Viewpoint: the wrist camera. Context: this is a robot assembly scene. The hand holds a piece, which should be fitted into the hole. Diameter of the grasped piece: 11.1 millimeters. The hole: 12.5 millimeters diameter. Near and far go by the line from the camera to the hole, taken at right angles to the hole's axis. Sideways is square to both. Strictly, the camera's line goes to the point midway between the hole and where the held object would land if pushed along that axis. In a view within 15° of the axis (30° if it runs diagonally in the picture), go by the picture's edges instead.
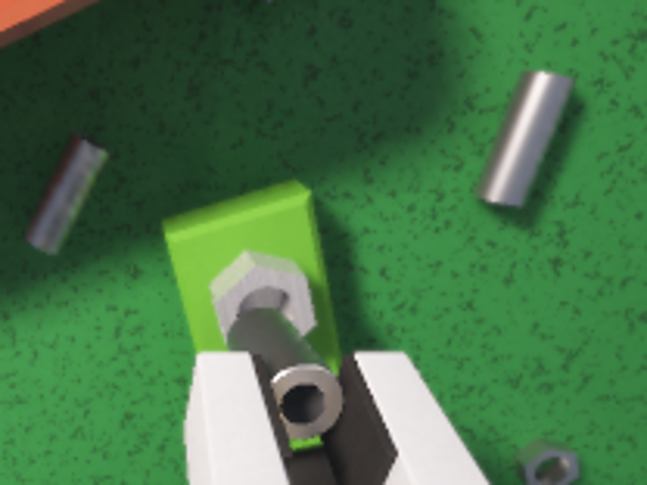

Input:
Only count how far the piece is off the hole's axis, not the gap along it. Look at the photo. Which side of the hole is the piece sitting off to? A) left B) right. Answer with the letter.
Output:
A
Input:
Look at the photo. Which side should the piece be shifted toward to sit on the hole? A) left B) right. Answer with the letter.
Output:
B
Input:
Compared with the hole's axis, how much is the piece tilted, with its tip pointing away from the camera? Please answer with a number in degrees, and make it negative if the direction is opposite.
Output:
1
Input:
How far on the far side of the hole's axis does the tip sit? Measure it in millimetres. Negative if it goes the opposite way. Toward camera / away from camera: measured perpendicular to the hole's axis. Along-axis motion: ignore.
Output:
-13.3
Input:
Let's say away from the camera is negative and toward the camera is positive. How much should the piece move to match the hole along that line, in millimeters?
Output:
-13.3 mm
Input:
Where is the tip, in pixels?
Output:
(260, 339)
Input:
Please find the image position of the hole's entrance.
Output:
(265, 313)
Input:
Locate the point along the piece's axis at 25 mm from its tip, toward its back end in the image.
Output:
(298, 396)
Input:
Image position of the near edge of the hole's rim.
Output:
(253, 290)
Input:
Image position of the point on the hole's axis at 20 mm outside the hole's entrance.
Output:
(283, 346)
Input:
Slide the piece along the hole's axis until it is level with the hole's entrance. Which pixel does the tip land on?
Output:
(226, 269)
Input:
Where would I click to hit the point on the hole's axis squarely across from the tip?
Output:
(309, 394)
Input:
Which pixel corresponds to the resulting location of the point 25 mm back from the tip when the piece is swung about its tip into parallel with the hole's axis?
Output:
(291, 403)
